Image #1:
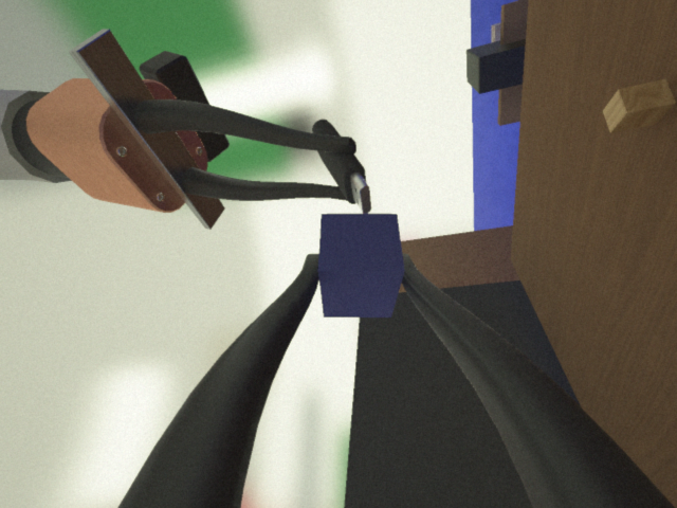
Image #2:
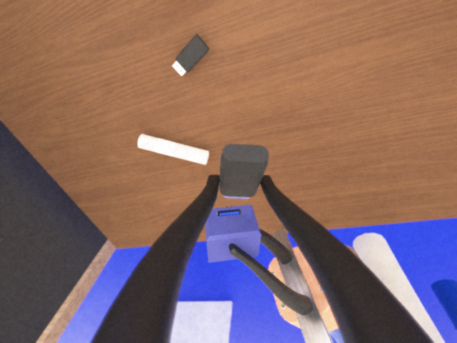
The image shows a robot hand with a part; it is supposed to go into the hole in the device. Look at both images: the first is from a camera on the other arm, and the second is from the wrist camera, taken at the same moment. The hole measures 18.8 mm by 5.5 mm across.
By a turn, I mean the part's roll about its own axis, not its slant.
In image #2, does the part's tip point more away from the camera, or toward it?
Away
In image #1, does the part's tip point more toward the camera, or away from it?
Toward
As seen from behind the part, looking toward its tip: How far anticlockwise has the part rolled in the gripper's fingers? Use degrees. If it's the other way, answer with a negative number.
-1
